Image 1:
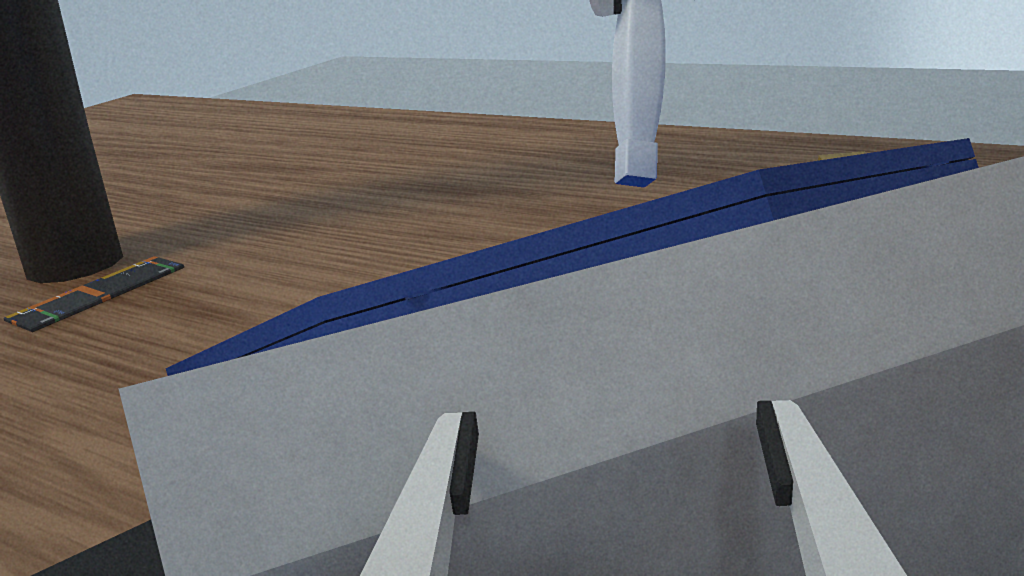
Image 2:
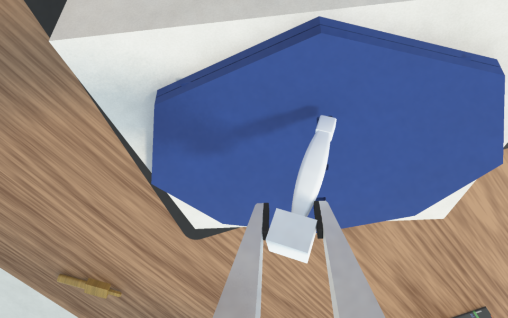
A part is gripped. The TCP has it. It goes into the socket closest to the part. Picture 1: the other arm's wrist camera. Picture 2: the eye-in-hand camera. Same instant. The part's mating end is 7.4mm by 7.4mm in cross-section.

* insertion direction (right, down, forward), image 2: [0.01, -0.85, 0.52]

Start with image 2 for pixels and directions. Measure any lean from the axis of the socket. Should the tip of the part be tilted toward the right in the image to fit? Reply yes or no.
no
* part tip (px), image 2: (328,121)
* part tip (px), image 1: (635,181)
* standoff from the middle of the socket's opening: 9 mm

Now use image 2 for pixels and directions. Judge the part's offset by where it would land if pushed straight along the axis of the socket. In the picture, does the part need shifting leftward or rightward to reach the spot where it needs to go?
It needs shifting leftward.

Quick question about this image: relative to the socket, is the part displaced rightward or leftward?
It's displaced rightward.
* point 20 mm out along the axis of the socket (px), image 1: (603,149)

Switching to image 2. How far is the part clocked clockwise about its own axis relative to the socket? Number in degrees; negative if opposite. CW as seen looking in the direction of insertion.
+2
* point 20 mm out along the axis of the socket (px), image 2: (328,155)
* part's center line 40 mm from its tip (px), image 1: (639,12)
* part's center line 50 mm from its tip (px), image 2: (296,221)
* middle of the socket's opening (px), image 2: (324,121)
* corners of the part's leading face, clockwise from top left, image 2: (320,114), (336,118), (335,127), (319,123)
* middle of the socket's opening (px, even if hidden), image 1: (627,232)

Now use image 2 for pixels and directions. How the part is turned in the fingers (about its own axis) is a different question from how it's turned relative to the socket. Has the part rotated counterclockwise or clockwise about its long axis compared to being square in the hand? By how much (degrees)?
0°
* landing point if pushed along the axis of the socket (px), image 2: (326,105)
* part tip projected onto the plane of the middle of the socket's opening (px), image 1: (647,221)

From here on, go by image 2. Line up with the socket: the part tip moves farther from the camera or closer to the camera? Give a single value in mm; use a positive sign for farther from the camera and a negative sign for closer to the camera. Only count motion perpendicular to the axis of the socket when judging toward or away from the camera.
+12

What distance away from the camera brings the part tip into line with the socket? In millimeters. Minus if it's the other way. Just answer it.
+12

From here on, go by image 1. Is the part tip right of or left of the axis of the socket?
right

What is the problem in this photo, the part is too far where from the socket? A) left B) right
B
